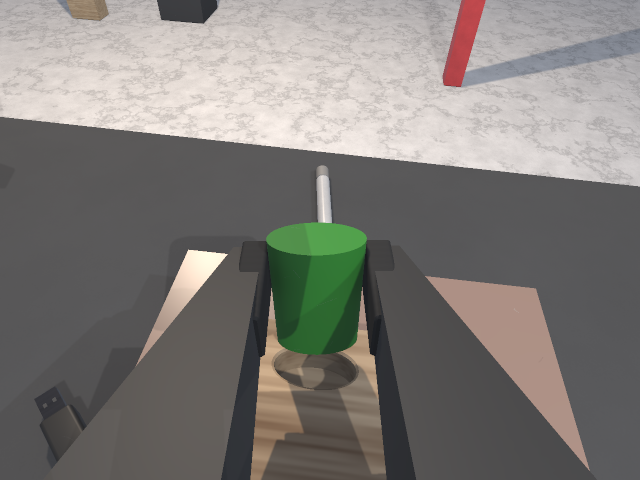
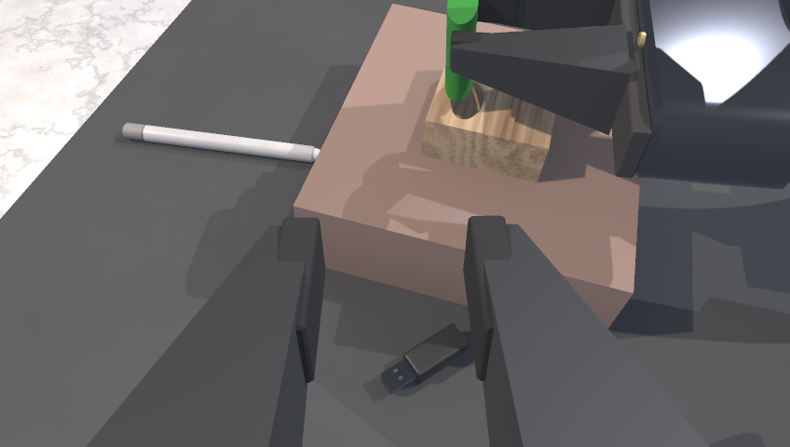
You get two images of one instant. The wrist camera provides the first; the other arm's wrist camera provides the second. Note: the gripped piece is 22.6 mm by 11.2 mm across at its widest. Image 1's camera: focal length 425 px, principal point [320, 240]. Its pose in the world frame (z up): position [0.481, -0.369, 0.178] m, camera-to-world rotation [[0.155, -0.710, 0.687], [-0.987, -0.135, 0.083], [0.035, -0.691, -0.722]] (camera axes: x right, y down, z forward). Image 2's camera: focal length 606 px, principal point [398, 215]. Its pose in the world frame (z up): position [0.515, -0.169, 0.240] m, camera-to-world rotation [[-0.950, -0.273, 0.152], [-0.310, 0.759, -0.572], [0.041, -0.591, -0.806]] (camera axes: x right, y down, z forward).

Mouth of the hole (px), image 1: [315, 366]
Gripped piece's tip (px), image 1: [317, 337]
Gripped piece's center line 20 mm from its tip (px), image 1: [316, 290]
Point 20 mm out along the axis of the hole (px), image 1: [317, 329]
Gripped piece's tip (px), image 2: [458, 82]
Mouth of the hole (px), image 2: [467, 98]
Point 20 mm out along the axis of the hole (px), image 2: [474, 61]
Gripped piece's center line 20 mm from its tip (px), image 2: [460, 43]
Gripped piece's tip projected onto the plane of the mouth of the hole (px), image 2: [456, 96]
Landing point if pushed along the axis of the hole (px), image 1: [316, 351]
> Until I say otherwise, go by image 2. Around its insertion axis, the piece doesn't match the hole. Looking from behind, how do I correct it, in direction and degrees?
Clockwise by 7°
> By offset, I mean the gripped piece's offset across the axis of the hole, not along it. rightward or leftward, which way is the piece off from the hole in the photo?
leftward
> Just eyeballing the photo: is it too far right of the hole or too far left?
It's too far left.
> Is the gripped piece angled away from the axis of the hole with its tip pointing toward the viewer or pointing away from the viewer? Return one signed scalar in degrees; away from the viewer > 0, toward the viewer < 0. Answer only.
2
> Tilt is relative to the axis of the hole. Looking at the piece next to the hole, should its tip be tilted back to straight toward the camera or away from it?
Its tip should be tilted back toward the camera.
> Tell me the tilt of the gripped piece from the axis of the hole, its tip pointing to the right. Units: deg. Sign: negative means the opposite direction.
5
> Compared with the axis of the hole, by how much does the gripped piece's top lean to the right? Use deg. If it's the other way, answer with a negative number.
-5
